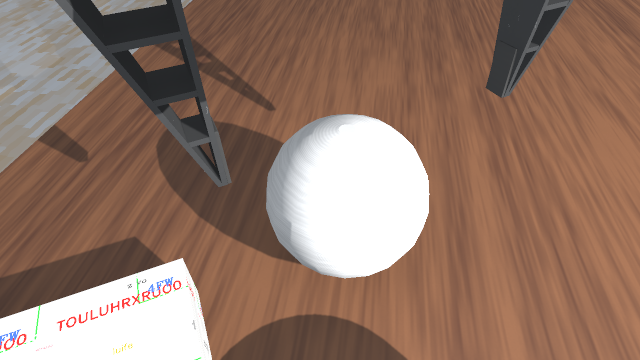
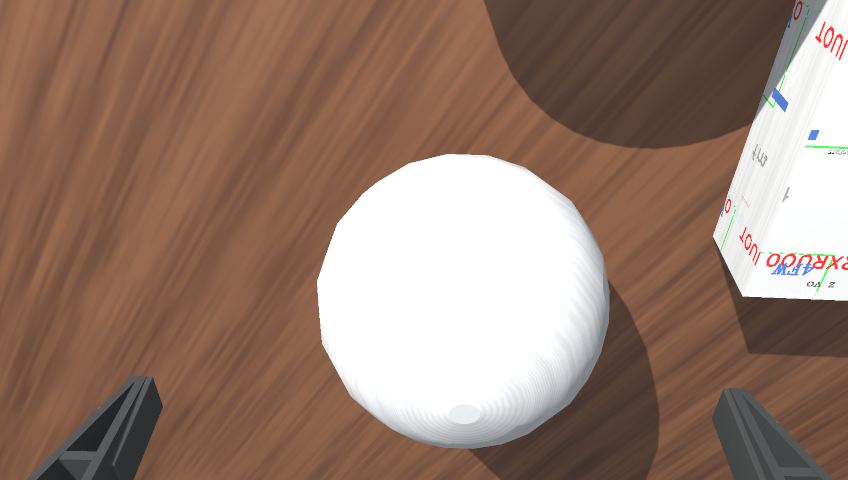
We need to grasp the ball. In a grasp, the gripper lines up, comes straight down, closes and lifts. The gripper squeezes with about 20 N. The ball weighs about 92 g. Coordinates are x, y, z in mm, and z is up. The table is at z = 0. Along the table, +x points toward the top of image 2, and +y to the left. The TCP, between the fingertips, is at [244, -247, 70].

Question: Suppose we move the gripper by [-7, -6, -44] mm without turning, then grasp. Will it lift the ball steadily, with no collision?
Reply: Yes.

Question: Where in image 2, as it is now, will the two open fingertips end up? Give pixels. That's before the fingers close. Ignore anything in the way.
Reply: [251, 268] and [678, 275]

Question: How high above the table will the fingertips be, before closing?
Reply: 26 mm
